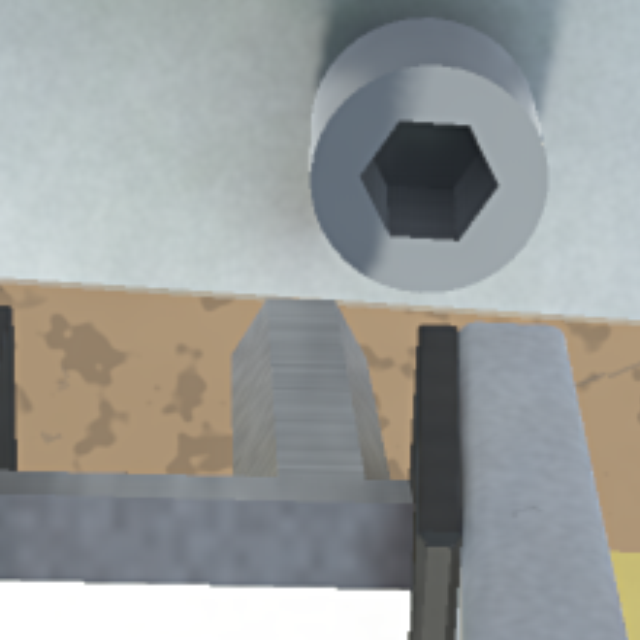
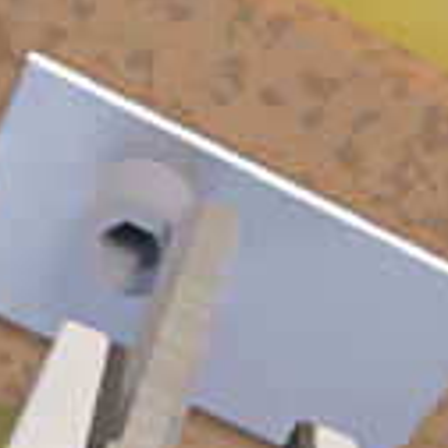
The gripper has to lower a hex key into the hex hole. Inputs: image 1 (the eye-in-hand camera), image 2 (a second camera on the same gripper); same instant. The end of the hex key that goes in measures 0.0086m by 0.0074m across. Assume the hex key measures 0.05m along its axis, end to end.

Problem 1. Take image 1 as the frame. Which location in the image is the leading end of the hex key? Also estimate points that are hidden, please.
(298, 354)

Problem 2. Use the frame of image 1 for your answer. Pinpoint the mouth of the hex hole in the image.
(429, 181)

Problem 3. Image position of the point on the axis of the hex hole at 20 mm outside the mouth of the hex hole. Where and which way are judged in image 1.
(441, 291)

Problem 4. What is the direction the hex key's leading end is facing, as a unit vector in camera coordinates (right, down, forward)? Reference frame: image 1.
[-0.03, -0.26, 0.97]

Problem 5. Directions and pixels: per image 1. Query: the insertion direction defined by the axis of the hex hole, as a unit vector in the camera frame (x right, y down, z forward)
[0.00, -0.40, 0.92]

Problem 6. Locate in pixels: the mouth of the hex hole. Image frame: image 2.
(129, 249)

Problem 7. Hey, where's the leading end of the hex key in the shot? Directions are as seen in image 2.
(212, 222)

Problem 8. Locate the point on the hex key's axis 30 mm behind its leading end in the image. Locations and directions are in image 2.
(157, 383)

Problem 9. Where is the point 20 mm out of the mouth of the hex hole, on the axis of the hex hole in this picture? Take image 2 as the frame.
(100, 334)

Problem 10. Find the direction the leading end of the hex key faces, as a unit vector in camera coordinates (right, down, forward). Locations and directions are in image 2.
[0.20, -0.72, 0.67]

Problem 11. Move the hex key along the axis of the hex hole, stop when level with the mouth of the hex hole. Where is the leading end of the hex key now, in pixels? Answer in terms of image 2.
(215, 211)

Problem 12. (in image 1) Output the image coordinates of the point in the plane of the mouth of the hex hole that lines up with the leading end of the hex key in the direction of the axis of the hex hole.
(299, 337)

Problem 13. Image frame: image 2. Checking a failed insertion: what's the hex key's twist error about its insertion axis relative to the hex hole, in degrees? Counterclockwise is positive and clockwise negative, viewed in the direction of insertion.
2.0°

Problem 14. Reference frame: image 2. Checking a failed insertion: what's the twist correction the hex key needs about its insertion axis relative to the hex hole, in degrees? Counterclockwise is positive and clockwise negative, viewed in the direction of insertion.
-2.0°

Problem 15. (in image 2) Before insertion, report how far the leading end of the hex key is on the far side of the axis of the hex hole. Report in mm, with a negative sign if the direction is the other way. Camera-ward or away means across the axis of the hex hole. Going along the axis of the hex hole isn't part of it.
-10

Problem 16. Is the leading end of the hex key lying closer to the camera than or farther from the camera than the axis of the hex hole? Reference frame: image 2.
Closer

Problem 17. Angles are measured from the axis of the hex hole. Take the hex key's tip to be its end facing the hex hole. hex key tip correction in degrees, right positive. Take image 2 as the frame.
-2.8

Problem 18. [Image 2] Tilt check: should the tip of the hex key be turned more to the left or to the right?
left

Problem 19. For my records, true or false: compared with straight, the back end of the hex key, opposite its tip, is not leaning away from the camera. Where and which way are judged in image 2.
False

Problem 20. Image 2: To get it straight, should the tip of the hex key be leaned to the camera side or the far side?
Lean it 8.6° to the far side.
